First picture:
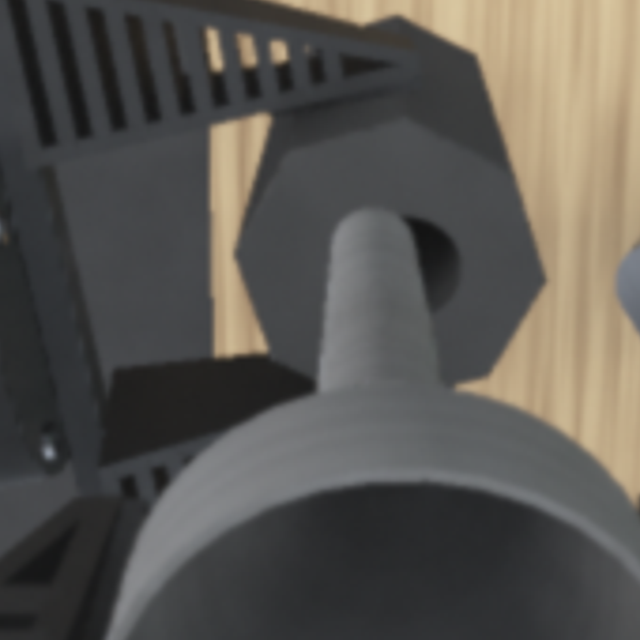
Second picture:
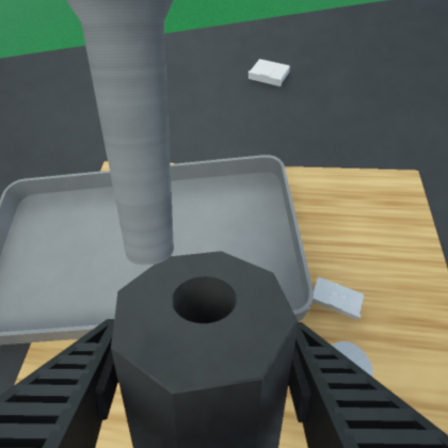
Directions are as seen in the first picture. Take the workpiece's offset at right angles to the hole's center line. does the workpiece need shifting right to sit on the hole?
yes
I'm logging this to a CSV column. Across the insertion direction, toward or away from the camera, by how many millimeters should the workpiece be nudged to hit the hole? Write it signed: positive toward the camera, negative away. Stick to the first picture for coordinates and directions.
-11.2
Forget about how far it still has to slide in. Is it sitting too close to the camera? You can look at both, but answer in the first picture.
Yes
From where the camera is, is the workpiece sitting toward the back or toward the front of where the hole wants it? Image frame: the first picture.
front
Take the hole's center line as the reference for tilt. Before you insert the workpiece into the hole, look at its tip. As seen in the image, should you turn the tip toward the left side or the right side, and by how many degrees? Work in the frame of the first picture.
The right side, 1.5 degrees
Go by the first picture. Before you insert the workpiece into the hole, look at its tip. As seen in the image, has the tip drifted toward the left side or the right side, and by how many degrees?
The left side, 1.5 degrees
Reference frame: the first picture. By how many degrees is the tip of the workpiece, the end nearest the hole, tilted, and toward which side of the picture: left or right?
1.5° to the left
